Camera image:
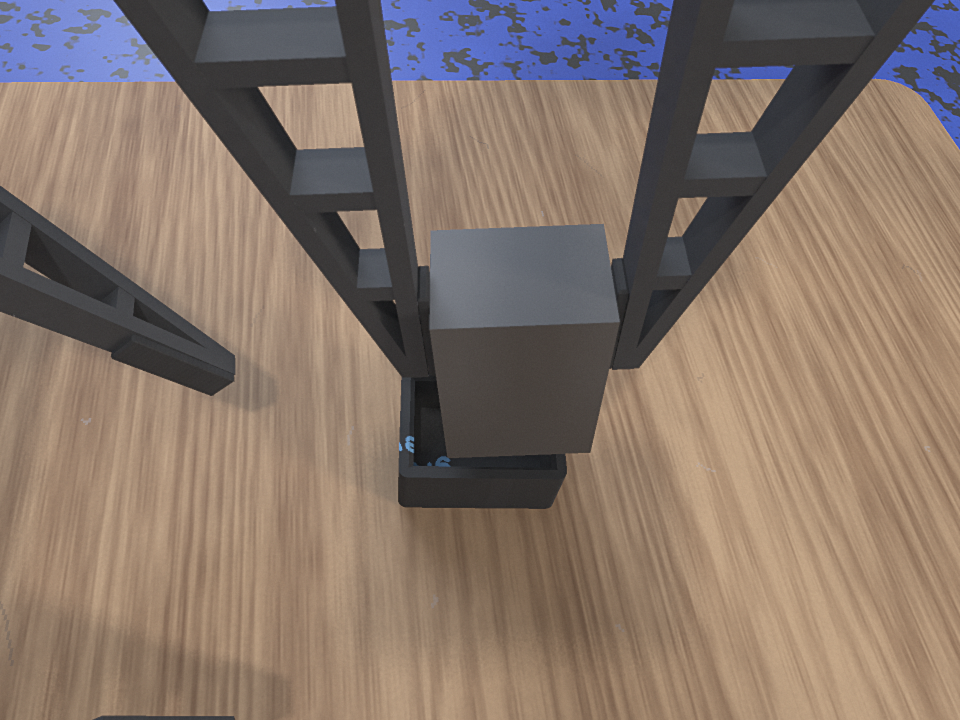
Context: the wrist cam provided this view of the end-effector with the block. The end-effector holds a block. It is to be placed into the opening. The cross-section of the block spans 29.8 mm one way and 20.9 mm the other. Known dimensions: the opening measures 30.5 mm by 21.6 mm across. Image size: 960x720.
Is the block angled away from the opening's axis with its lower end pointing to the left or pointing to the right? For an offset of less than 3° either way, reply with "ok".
right
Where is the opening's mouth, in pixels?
(482, 421)
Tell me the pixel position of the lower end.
(516, 411)
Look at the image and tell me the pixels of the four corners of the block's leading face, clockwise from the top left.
(446, 373), (580, 368), (590, 452), (447, 458)
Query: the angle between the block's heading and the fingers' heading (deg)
0°
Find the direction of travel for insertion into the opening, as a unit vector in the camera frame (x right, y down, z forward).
[-0.10, 0.54, 0.83]
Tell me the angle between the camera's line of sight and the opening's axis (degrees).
29°
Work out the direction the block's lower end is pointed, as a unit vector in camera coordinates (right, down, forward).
[0.02, 0.55, 0.84]
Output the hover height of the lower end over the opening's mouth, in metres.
0.0083 m
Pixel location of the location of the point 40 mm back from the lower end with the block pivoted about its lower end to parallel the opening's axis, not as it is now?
(548, 298)
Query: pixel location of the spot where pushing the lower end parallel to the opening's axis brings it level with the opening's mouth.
(511, 429)
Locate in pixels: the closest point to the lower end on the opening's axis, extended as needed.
(485, 403)
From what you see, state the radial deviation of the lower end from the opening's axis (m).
0.0068 m
